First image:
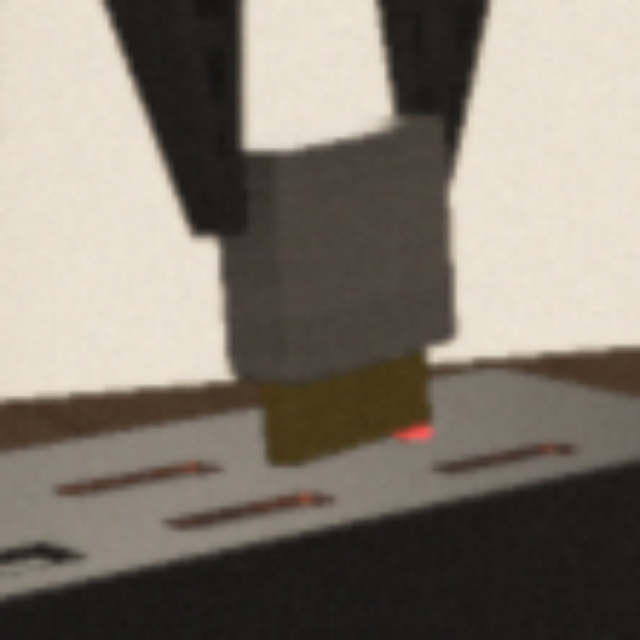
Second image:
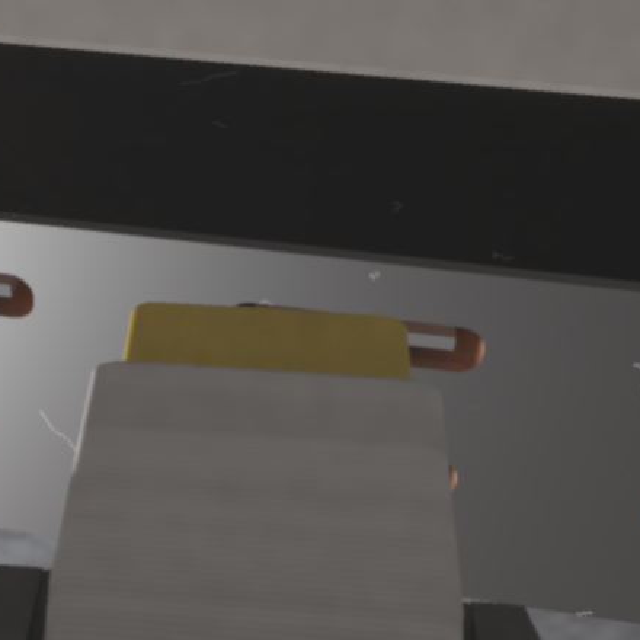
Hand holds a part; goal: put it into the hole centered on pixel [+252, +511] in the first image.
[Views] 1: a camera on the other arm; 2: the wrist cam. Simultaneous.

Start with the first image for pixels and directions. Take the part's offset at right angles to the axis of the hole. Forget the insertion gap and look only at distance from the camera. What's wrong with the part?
Too far from the camera.
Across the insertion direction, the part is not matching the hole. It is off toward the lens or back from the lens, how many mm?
Back from the lens, 0.9 mm.
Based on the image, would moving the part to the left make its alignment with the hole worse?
No
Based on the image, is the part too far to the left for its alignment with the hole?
No
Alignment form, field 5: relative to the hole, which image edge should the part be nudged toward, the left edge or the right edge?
Left edge
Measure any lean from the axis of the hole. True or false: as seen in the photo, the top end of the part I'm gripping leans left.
True
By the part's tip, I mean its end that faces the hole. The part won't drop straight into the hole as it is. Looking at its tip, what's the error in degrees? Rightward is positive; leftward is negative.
+7°
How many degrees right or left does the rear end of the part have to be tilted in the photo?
7° right.
